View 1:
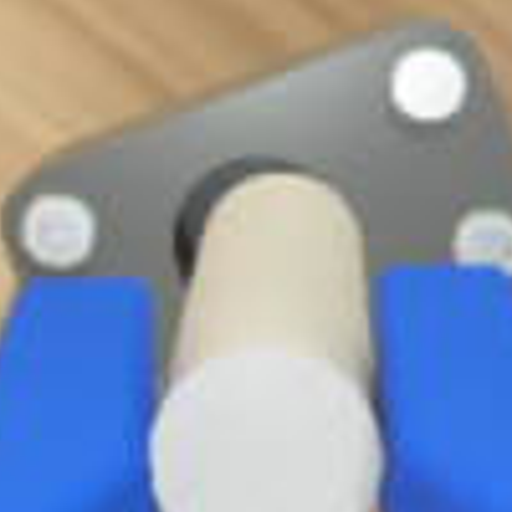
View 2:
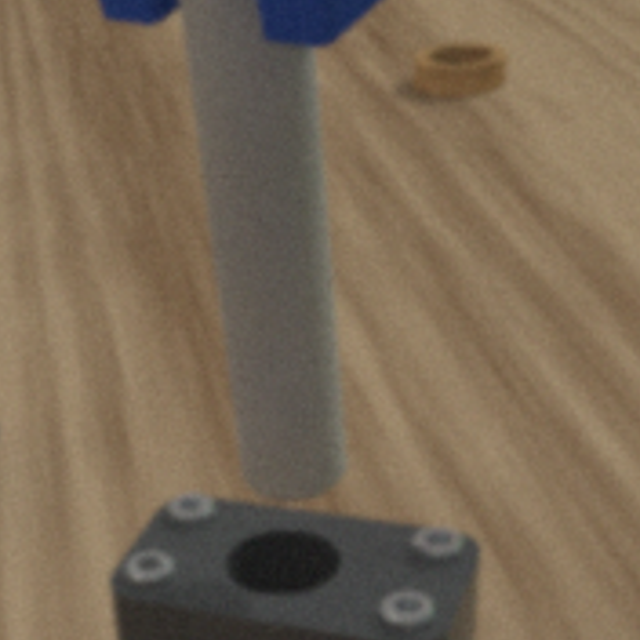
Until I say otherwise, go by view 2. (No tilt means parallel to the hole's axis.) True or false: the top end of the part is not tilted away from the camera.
True

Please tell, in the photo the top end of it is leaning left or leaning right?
left

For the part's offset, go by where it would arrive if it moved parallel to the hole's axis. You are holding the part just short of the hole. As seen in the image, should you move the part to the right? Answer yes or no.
No

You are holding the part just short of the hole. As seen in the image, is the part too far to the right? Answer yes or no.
Yes
